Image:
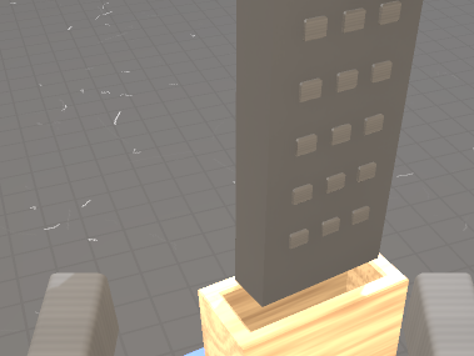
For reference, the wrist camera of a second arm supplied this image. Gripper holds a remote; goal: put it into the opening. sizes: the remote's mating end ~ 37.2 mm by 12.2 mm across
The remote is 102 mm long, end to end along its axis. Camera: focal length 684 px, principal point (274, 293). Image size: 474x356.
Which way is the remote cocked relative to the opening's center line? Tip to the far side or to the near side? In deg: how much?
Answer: 2° to the near side

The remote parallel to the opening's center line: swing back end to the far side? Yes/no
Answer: No

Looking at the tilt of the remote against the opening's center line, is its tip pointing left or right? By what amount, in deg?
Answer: 2° left

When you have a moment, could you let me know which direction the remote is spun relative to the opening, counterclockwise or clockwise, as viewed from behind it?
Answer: Counterclockwise

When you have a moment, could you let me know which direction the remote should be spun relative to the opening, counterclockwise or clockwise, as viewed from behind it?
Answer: Clockwise

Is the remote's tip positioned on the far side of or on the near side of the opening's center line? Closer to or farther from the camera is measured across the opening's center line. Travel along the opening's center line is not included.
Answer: Far side

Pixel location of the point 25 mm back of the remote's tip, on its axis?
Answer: (316, 185)

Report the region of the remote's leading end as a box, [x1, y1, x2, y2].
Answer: [235, 235, 378, 307]

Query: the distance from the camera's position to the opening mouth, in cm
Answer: 17.9 cm

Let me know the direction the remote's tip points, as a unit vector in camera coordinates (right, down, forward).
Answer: [-0.04, 0.76, 0.65]

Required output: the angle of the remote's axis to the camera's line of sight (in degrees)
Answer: 52

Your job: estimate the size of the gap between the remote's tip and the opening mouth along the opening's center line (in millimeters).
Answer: 4

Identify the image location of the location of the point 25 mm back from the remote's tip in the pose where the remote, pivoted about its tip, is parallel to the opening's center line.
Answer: (311, 187)
